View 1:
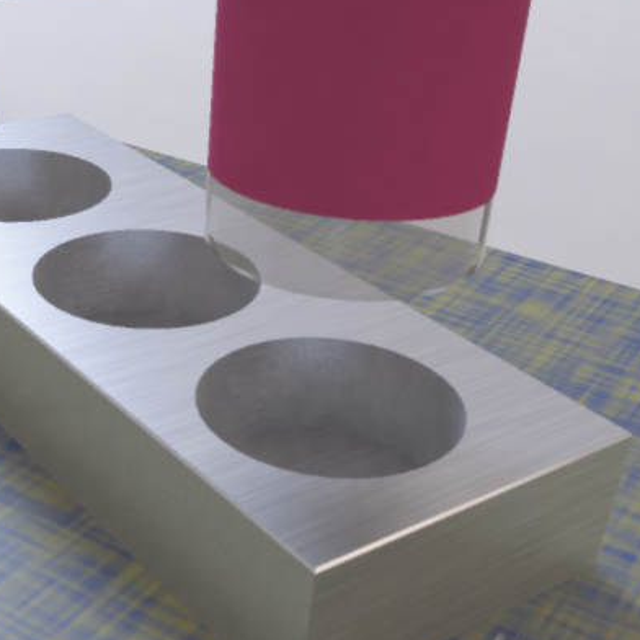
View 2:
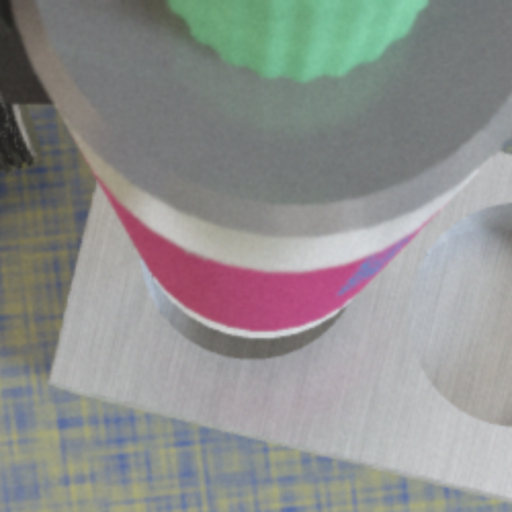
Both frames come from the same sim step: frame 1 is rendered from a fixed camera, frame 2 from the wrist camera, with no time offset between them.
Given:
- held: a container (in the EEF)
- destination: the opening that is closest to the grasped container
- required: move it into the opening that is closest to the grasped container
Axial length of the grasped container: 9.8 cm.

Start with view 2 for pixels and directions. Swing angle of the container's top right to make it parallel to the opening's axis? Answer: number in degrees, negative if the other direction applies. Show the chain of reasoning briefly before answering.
Leading end at (260, 210)
50 mm back along its center line: (274, 106)
If it were straight, that would be at (260, 84)
The difference has a component of 13.3 px right
At about 8.59 px/mm, that's 13.3 / 8.59 = 1.5 mm
Its top leans asin(1.5 / 50) = 2° that way, so its leading end points left
Answer: -2
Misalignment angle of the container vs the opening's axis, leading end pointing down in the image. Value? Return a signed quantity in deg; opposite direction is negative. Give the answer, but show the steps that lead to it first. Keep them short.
Leading end at (260, 210)
50 mm back along its center line: (274, 106)
If it were straight, that would be at (260, 84)
The difference has a component of 20.9 px down in the image
At about 8.72 px/mm, that's 20.9 / 8.72 = 2.4 mm
Its top leans asin(2.4 / 50) = 3° that way, so its leading end points up in the image
Answer: -3
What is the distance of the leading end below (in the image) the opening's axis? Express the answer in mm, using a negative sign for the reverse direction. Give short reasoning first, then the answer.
Leading end at (260, 210), opening at (251, 246)
Gap along the axis ≈ 27.2 mm
Pushed straight in, it lands at (260, 249)
Its miss has a component of 2.6 px down in the image
Scale that way ≈ 4.88 px/mm
Offset = 2.6 / 4.88 = 0.5 mm
Answer: 0.5
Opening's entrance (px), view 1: (330, 401)
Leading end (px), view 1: (341, 251)
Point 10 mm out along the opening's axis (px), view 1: (336, 350)
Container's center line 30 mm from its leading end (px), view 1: (364, 58)
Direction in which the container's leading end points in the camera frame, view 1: [-0.05, 0.85, 0.52]
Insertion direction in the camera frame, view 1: [-0.04, 0.82, 0.56]
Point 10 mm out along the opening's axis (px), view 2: (251, 233)
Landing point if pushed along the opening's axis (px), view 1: (323, 396)
